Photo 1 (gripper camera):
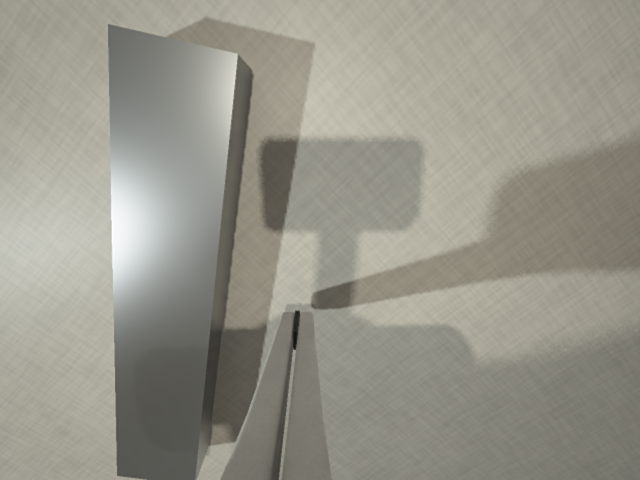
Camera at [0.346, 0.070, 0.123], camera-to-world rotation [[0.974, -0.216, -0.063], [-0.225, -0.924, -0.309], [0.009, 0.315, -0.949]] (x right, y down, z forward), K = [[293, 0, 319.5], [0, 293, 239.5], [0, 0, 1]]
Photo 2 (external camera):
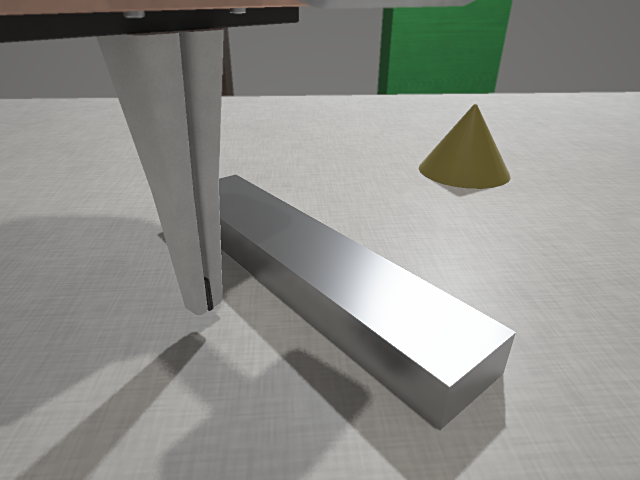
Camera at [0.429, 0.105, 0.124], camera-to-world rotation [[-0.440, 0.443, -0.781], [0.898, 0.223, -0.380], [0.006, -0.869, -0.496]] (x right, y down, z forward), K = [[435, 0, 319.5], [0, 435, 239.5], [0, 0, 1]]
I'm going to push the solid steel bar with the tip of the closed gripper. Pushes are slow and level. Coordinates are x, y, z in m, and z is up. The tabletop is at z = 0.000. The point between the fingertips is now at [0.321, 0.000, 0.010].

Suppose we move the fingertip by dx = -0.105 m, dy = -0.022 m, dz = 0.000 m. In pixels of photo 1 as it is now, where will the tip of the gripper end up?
[102, 399]

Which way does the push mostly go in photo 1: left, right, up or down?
left

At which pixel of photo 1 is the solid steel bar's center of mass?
[174, 302]

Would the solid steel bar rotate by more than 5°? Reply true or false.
true

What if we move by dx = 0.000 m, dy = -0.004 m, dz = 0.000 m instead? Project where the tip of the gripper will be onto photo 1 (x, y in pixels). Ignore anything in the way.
[300, 326]

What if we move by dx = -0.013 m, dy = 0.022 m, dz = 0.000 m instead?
[254, 281]
